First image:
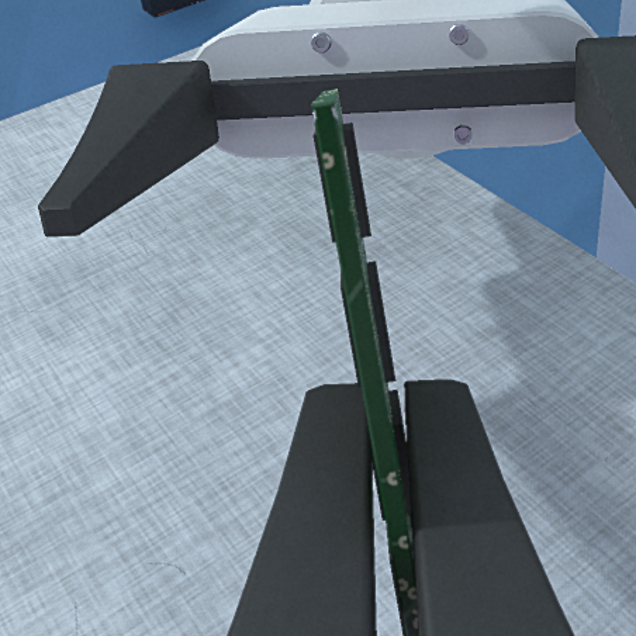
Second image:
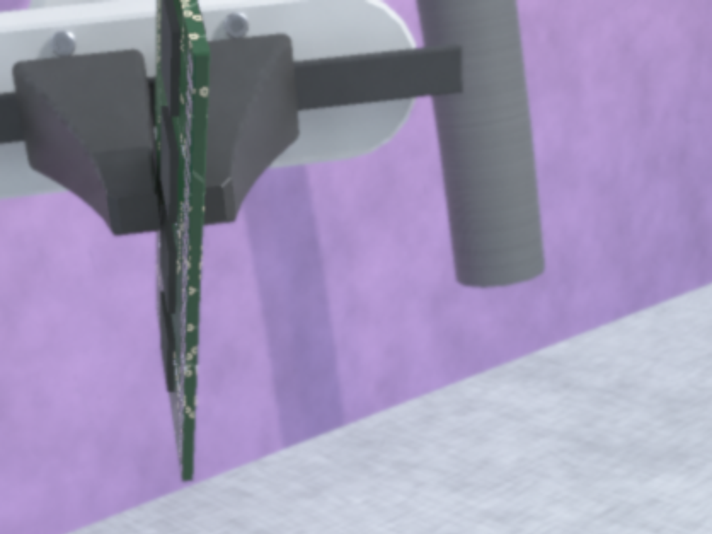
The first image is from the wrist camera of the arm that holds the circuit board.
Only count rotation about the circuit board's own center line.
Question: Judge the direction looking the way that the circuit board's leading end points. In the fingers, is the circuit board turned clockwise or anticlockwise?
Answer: anticlockwise
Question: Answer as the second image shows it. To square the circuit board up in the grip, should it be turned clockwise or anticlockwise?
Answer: anticlockwise
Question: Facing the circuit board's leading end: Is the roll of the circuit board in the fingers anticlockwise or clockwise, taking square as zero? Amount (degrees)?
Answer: clockwise, 7°
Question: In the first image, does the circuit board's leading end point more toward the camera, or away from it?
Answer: away
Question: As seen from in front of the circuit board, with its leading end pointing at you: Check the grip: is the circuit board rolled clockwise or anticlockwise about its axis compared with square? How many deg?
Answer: clockwise, 7°
